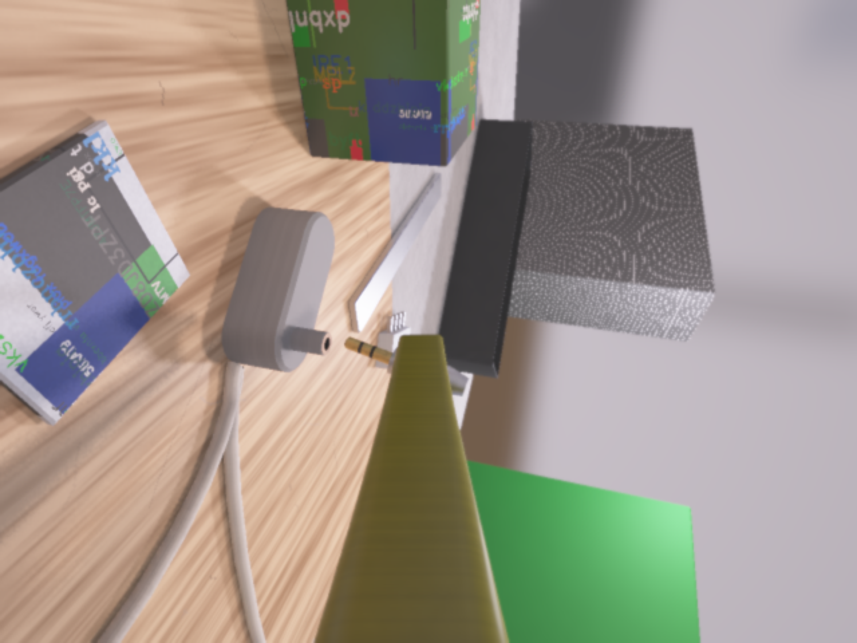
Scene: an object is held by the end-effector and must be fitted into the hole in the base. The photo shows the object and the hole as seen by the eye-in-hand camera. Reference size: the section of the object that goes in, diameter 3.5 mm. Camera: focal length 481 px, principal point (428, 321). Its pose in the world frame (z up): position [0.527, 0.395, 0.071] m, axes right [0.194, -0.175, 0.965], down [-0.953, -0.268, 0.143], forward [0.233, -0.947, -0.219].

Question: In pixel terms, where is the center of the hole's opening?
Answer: (327, 343)
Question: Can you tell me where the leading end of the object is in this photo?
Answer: (346, 341)
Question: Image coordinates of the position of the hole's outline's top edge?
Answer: (328, 337)
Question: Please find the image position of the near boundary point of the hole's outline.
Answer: (324, 343)
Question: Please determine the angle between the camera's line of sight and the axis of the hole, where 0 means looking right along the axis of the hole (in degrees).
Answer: 66.0°
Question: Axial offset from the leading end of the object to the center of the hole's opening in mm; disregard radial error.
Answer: 7 mm
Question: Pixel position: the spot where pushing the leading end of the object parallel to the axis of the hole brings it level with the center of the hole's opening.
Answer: (322, 337)
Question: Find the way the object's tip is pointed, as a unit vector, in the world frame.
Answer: [0.18, 0.09, -0.98]
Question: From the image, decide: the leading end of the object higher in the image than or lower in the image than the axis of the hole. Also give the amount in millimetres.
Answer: higher, 1 mm
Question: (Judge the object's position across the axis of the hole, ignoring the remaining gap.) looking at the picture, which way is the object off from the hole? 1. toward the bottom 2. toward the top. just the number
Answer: 2
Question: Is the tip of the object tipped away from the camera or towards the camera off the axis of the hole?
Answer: towards
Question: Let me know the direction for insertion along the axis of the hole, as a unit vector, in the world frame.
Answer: [0.00, 0.00, -1.00]
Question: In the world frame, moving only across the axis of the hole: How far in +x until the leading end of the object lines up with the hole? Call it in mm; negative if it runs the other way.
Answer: -1
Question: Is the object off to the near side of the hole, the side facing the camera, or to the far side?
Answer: near
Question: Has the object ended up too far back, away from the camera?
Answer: No
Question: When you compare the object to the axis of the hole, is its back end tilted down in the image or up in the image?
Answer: down
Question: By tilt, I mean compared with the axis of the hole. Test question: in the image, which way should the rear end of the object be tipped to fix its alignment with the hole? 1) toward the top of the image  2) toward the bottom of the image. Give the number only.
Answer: 1
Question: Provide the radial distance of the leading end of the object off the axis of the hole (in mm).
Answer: 4 mm
